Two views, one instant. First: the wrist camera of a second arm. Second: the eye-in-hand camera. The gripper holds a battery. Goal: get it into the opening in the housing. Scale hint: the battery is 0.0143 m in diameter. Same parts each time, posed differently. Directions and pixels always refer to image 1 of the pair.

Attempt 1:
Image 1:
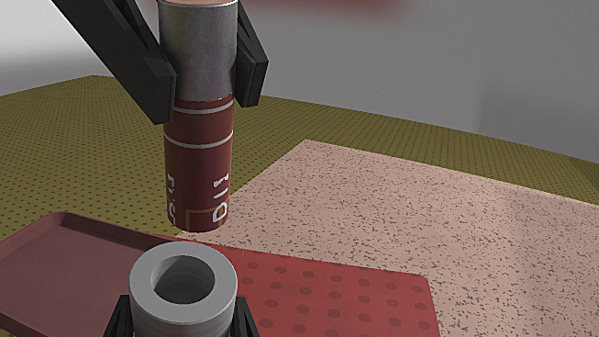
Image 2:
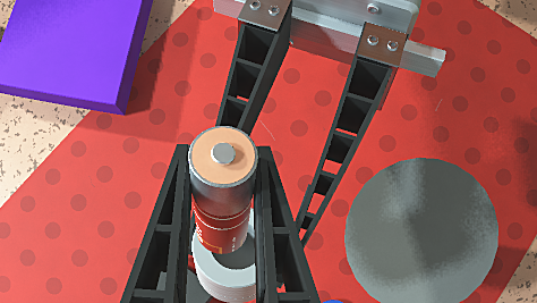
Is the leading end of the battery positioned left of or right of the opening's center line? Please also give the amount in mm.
3.2 mm right
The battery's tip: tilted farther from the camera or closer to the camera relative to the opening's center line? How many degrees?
1.2° closer
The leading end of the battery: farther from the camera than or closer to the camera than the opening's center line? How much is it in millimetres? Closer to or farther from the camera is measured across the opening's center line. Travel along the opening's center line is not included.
3.6 mm farther
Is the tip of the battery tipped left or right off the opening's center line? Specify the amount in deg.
1.7° right
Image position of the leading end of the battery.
[197, 213]
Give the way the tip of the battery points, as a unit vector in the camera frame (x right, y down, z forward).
[0.01, 0.81, 0.58]
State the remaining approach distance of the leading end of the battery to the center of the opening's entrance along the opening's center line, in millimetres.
19.5 mm

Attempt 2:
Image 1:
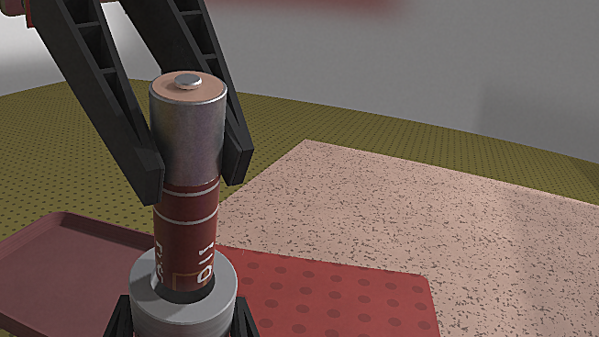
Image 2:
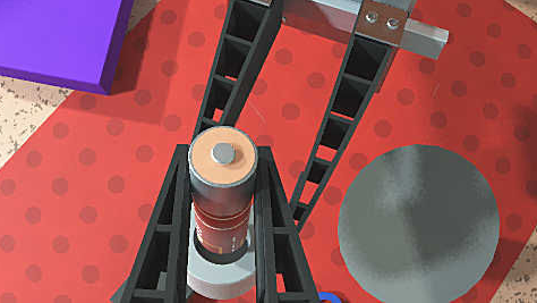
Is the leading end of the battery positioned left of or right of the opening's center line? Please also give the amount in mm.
0.3 mm right
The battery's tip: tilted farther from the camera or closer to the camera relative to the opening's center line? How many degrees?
0.0°
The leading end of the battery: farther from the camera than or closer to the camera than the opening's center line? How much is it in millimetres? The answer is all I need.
0.8 mm closer
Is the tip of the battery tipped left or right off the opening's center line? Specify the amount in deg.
0.0°
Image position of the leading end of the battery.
[184, 270]
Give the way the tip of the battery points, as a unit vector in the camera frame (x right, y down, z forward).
[-0.01, 0.80, 0.60]
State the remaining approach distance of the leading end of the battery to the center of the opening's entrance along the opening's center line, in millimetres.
4.2 mm

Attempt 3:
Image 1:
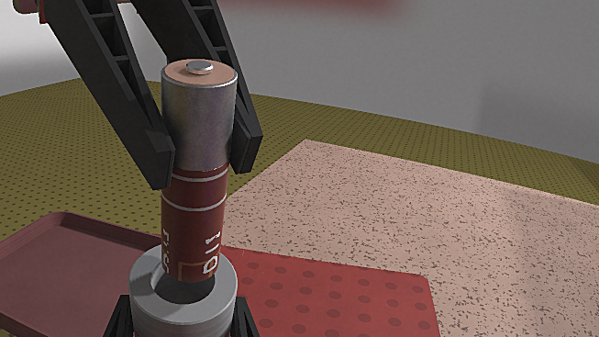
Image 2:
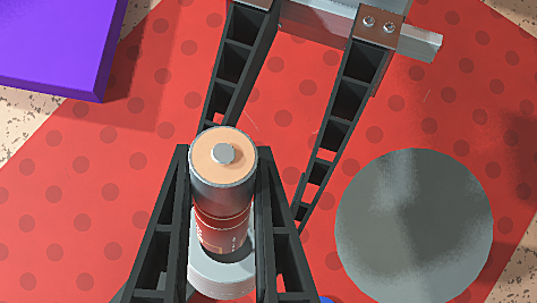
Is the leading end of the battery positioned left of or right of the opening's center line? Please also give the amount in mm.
1.7 mm right
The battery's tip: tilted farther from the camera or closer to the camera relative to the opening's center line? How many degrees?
1.9° closer
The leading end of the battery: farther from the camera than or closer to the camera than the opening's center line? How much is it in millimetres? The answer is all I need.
0.7 mm farther
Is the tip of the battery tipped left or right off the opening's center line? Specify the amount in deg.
0.8° left
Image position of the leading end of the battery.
[190, 262]
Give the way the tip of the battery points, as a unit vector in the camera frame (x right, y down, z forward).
[-0.03, 0.82, 0.57]
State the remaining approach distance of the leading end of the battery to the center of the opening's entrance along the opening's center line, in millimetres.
5.8 mm

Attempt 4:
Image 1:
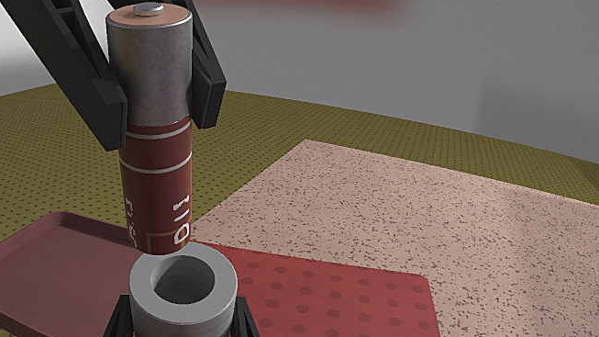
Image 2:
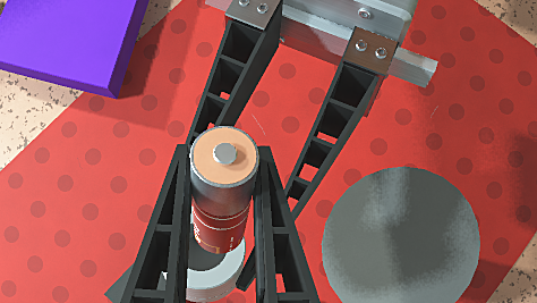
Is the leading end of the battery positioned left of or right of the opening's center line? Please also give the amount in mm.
5.4 mm left
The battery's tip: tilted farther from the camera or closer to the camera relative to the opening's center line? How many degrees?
0.6° farther
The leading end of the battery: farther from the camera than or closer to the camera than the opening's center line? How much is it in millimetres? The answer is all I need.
1.9 mm closer
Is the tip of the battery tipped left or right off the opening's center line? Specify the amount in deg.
1.2° right
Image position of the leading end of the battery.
[159, 233]
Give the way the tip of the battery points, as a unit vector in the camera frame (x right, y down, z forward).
[0.01, 0.79, 0.61]
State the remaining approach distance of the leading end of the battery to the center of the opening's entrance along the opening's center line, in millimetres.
18.2 mm

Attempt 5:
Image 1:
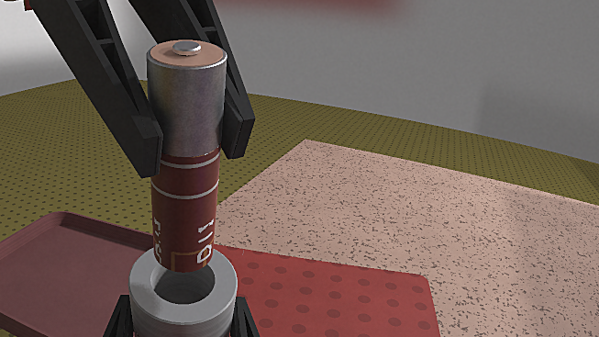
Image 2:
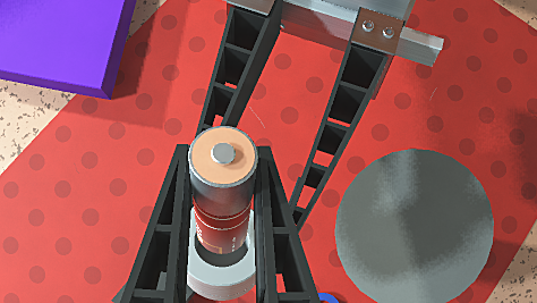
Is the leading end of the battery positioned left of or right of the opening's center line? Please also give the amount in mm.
0.0 mm
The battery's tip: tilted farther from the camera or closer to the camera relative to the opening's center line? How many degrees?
0.0°
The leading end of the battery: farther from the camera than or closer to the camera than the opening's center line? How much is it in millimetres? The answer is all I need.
0.0 mm
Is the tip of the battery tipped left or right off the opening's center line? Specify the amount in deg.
0.0°
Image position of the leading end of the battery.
[183, 251]
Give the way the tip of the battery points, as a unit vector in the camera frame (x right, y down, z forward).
[-0.01, 0.80, 0.60]
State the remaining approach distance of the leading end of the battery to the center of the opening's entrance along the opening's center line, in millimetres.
10.3 mm

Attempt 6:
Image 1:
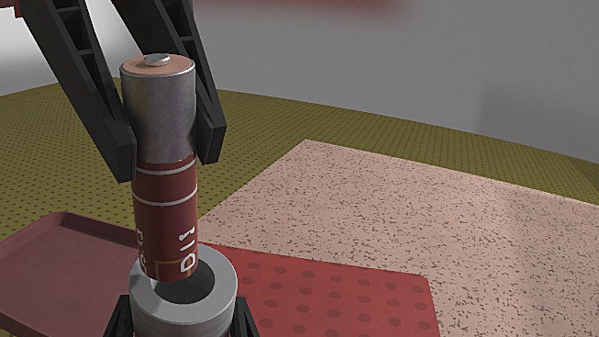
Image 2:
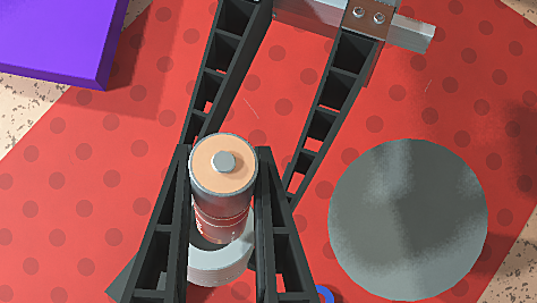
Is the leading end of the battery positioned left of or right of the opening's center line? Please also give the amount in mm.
3.5 mm left
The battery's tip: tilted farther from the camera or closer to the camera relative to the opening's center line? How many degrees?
5.0° closer
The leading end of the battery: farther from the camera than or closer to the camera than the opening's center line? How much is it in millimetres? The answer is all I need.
0.4 mm closer
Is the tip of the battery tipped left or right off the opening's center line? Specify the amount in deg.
2.3° right
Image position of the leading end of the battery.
[169, 262]
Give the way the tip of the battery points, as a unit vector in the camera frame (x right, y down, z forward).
[0.03, 0.85, 0.53]
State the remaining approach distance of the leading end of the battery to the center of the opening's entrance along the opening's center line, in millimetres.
6.7 mm
